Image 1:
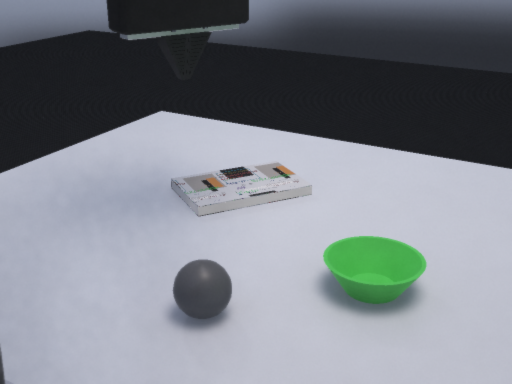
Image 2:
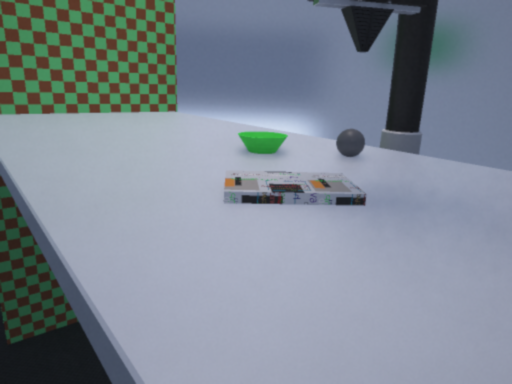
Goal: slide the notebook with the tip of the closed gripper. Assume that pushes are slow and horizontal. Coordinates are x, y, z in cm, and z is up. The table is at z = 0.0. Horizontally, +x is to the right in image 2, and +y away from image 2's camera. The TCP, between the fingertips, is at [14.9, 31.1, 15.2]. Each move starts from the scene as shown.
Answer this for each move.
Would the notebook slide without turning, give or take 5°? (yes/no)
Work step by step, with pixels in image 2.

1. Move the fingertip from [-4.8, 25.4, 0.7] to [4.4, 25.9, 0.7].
Center of mass: [289, 186]
Path: [180, 182] to [264, 184]
Looking along the push, its line passes 0.1 cm left of the center of mass.
That leaves almost no lever to turn it.
Answer: yes

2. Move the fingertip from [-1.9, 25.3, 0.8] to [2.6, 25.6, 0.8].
Center of mass: [289, 186]
Path: [206, 183] to [248, 184]
The line of the push goes through the center of mass.
That leaves almost no lever to turn it.
Answer: yes
